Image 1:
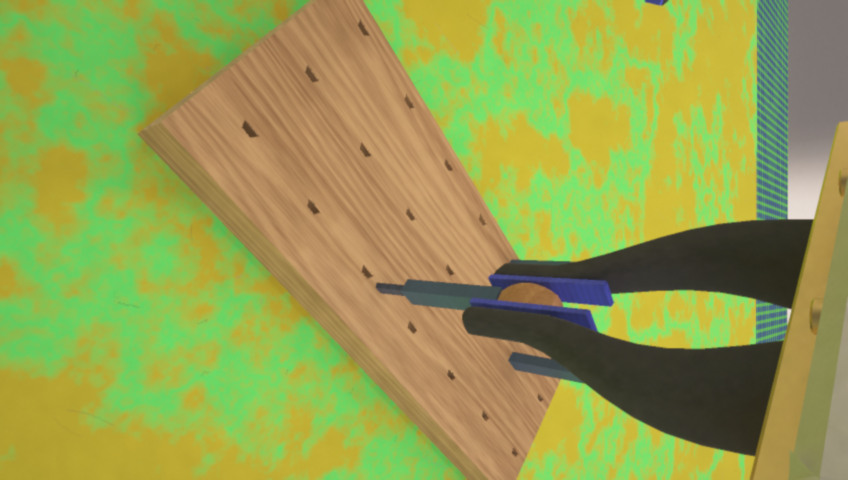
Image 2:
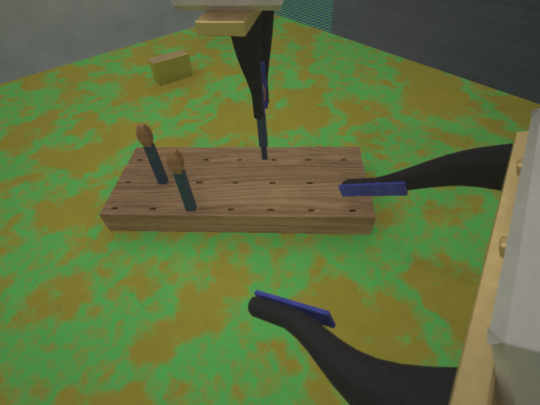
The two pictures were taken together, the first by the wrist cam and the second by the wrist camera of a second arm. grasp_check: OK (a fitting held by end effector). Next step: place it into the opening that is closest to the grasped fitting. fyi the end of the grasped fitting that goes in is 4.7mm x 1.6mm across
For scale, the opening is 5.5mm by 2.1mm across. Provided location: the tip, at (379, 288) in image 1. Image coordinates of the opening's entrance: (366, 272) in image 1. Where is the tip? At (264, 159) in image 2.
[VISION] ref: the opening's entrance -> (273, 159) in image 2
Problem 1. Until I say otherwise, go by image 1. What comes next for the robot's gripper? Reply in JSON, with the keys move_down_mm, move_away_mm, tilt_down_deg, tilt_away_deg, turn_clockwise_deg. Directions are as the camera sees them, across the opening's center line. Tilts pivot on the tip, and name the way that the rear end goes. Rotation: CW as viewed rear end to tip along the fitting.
{"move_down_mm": -4.8, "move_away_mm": -5.5, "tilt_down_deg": 0, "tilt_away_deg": -1, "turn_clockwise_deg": 3}
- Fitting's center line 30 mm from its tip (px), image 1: (447, 295)
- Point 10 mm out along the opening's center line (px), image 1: (386, 274)
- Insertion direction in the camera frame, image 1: [-0.70, 0.01, 0.72]
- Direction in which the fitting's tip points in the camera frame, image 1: [-0.71, 0.00, 0.70]
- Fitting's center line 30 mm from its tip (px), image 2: (262, 128)
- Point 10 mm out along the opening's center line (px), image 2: (273, 149)
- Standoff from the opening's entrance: 0 mm
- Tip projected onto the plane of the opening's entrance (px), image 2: (264, 159)
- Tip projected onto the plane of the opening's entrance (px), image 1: (378, 288)
